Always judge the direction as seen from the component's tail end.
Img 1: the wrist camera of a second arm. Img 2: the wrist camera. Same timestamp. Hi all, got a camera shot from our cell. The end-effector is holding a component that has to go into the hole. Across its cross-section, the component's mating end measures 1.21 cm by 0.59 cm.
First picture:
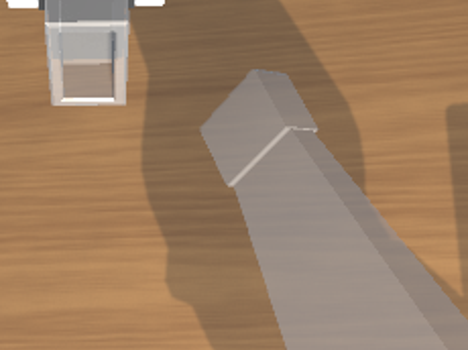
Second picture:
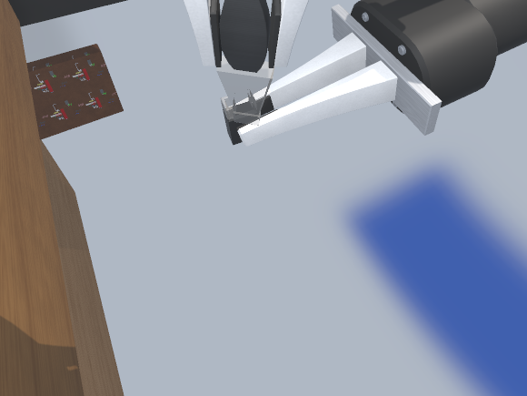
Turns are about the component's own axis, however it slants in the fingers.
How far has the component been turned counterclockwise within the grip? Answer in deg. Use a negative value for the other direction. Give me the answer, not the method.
-9

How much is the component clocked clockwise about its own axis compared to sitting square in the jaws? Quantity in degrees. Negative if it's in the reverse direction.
+9
